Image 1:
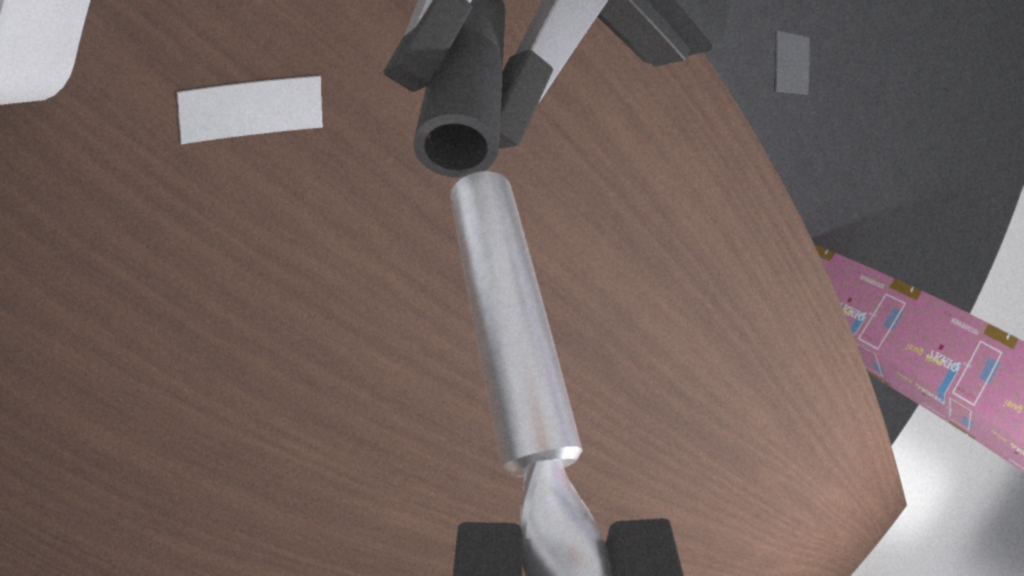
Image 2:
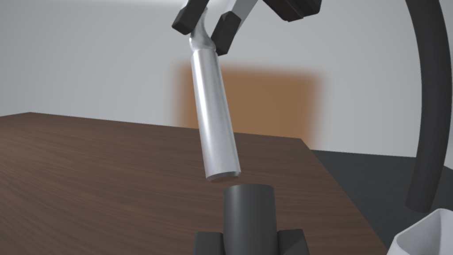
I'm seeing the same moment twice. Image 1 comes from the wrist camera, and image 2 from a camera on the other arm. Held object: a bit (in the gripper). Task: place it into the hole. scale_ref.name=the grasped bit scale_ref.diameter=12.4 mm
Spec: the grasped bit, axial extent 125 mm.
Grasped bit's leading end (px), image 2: [224, 179]
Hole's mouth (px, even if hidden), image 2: [248, 191]
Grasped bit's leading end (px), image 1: [479, 189]
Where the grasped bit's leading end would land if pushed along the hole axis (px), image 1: [481, 172]
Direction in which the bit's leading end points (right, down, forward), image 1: [-0.20, -0.83, 0.51]
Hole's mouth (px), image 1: [455, 147]
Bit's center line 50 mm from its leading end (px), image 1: [535, 430]
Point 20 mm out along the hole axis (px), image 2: [246, 138]
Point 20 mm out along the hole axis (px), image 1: [446, 224]
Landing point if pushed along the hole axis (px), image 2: [224, 192]
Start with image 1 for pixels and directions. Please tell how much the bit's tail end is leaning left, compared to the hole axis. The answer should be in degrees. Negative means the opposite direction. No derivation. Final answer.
-12
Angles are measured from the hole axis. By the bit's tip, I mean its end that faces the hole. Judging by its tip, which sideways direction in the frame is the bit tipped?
Left
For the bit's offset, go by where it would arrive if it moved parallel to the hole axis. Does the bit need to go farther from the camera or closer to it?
Closer to the camera, by 6.2 mm.
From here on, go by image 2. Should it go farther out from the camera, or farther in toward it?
Farther in toward the camera, 1.5 mm.
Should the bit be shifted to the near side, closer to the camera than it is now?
Yes
